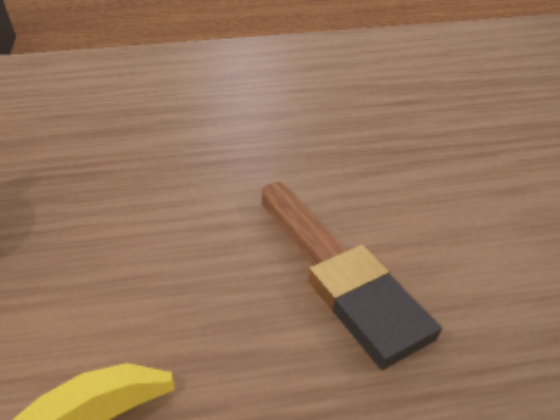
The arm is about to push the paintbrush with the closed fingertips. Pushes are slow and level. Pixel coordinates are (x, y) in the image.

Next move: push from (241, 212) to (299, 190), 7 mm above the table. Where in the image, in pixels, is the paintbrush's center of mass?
(340, 269)

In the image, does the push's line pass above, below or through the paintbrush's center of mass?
Above it

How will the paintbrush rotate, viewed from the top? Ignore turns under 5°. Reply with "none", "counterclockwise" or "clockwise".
clockwise
